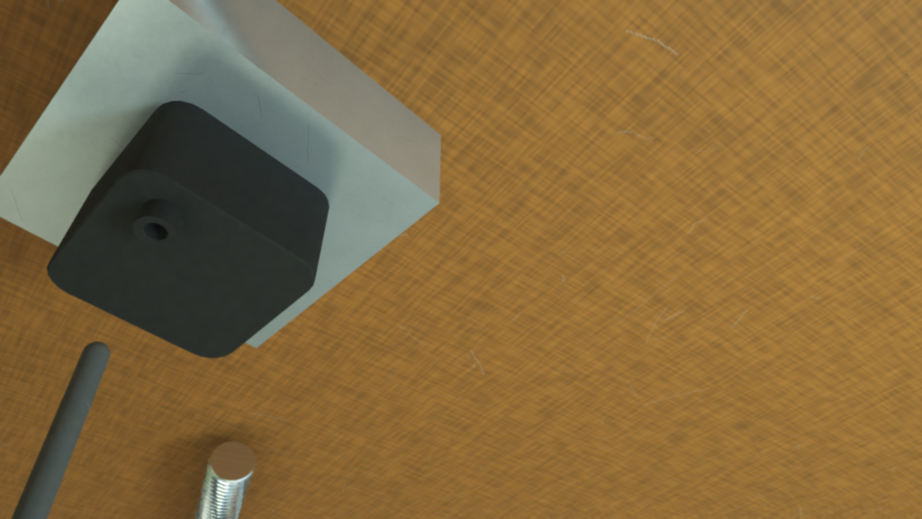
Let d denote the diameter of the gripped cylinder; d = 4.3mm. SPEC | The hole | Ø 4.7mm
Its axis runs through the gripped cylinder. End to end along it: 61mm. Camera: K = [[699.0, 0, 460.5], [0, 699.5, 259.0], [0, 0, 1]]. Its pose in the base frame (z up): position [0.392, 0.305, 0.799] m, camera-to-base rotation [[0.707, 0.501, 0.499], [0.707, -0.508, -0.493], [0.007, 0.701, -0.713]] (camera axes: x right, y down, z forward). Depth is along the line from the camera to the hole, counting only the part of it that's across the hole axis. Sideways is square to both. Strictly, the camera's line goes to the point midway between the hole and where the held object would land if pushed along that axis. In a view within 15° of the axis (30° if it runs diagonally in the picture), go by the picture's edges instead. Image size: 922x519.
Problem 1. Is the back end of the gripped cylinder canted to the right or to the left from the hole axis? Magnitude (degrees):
2° right

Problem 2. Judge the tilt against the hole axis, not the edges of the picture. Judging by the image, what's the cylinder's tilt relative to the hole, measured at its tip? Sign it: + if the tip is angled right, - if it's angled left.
-2°

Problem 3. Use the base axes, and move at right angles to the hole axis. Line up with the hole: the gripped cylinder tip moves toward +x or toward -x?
+x

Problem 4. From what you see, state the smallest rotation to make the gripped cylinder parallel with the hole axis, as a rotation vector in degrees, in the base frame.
[-1, -2, 0]

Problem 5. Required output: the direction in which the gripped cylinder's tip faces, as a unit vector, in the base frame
[-0.04, 0.01, -1.00]

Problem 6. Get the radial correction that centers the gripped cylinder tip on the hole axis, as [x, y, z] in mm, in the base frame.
[1.1, -2.0, 0.0]

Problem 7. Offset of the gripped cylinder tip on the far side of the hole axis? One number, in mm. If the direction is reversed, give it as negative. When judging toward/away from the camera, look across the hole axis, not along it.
-2.1

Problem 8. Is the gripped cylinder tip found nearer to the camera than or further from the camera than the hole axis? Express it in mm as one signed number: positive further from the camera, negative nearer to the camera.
-2.1

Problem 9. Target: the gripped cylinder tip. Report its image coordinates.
(100, 344)

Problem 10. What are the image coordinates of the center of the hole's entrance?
(155, 232)

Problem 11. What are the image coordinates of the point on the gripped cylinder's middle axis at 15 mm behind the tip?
(68, 421)

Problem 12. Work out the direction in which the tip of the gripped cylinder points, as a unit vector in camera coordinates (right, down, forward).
[-0.03, -0.73, 0.69]

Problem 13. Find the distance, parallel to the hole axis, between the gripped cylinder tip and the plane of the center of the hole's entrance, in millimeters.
30.8 mm

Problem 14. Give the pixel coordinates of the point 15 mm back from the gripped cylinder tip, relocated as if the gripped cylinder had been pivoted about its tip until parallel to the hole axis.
(65, 420)

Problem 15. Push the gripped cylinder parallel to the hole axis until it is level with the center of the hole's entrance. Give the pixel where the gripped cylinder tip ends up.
(155, 224)

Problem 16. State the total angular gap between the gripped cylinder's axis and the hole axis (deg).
2
